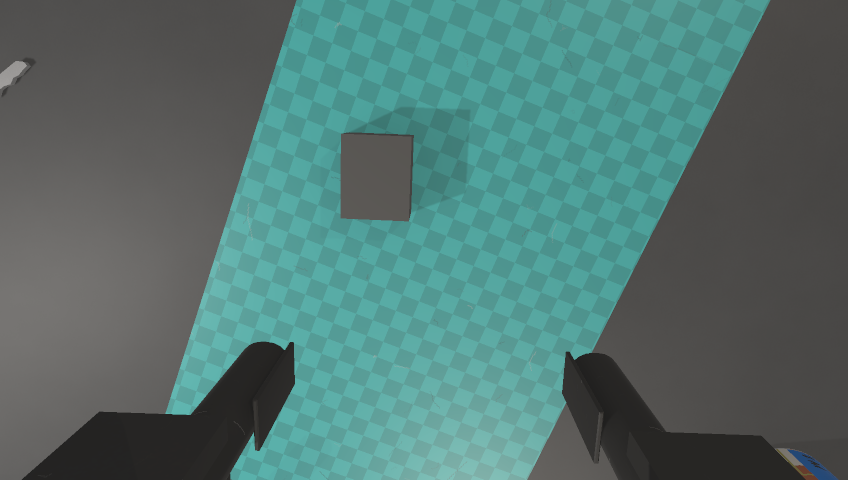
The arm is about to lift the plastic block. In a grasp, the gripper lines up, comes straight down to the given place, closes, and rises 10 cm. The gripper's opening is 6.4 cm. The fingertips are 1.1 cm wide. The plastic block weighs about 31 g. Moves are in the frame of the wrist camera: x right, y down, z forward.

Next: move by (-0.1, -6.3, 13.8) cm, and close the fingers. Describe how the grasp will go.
A finger hits the plastic block on the way in.

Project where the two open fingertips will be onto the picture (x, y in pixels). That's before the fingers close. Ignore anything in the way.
(358, 171) and (488, 175)

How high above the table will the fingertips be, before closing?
1.8 cm

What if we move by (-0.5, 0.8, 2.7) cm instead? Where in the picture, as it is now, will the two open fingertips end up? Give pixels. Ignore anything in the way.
(300, 369) and (522, 377)

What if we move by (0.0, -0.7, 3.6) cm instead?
(323, 311) and (532, 318)

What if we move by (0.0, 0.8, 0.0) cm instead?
(294, 395) and (563, 404)

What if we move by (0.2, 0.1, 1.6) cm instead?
(317, 353) and (555, 361)

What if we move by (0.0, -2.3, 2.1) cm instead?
(314, 264) and (545, 271)

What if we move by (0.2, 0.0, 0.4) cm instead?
(306, 359) and (567, 368)

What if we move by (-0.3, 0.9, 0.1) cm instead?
(284, 397) and (550, 407)
